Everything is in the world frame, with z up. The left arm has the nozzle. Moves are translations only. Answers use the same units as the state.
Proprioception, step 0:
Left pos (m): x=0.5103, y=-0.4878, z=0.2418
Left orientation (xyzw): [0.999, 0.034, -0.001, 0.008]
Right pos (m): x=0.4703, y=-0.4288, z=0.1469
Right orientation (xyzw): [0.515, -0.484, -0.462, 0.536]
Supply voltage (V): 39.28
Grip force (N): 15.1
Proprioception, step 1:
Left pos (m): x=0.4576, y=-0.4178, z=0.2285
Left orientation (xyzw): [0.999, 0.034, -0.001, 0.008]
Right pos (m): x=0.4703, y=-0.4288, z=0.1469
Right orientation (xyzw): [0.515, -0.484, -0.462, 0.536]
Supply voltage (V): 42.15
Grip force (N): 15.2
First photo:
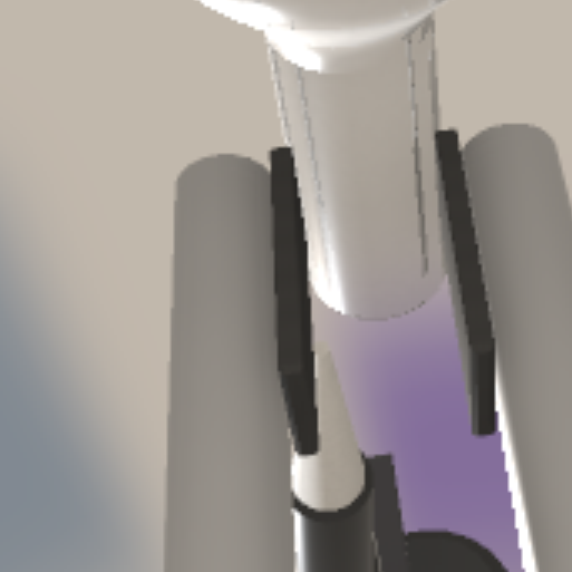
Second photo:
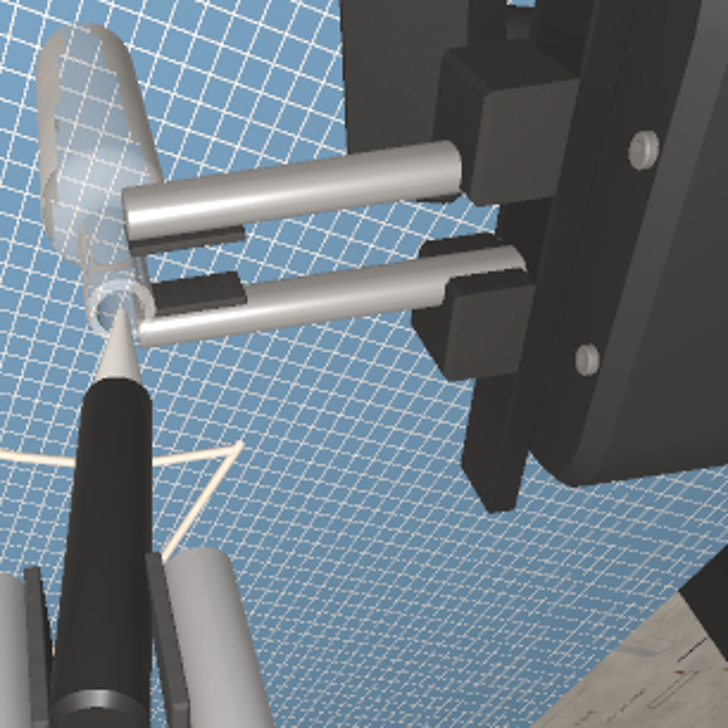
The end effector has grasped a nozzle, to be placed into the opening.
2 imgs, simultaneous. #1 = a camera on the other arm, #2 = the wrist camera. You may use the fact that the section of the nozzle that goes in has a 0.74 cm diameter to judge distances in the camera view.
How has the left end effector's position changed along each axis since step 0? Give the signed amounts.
x=-0.0527, y=0.0700, z=-0.0133

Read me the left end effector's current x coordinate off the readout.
0.4576

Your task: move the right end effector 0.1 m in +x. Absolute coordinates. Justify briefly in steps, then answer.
Now at x=0.4703, y=-0.4288, z=0.1469
Move by x=0.1000, y=0.0000, z=0.0000
x: 0.4703 + 0.1000 = 0.5703
y: -0.4288 + 0.0000 = -0.4288
z: 0.1469 + 0.0000 = 0.1469
Answer: x=0.5703, y=-0.4288, z=0.1469
